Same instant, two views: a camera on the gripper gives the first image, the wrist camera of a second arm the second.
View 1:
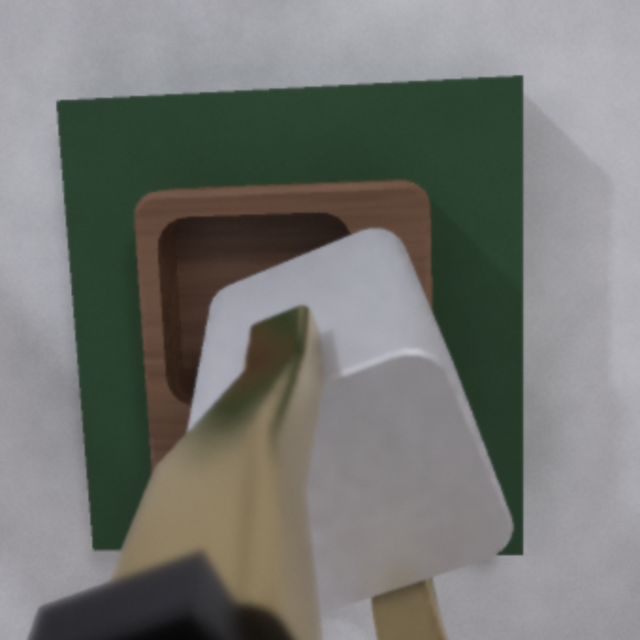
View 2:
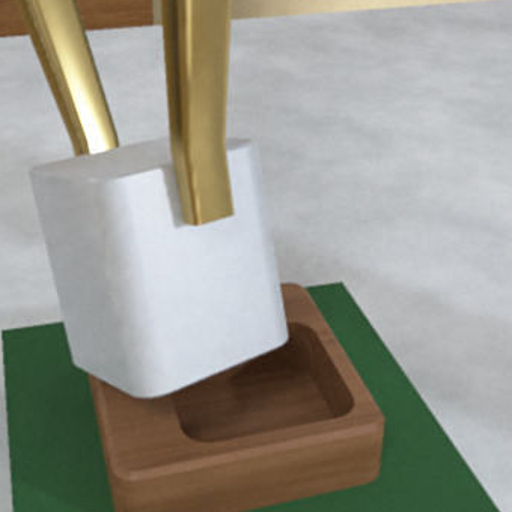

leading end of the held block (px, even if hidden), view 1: (334, 342)
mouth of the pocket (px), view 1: (256, 311)
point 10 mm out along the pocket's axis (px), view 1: (251, 319)
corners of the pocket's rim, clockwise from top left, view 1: (155, 218), (351, 211), (357, 405), (167, 406)
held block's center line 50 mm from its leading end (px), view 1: (348, 459)
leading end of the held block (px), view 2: (180, 351)
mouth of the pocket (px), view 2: (253, 376)
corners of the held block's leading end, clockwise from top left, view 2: (68, 361), (207, 310), (295, 340), (146, 403)
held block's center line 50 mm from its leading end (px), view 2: (149, 193)
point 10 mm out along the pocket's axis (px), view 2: (254, 350)
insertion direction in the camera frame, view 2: [-0.06, 0.87, 0.50]
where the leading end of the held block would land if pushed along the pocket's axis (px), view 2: (181, 375)
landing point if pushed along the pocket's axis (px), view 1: (335, 334)
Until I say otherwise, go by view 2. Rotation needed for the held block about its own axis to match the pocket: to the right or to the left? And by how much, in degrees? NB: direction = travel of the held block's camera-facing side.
left, 21°
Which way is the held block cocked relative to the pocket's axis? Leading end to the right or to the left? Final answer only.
right
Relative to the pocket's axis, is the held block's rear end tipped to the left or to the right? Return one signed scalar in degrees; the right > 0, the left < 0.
-9
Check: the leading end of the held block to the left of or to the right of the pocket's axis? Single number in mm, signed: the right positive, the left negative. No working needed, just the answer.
-22
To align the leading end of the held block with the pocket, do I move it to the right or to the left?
right
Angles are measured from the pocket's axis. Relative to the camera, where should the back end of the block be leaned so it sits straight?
Toward the camera
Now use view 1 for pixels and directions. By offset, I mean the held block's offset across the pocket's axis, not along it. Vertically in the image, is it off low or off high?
Low
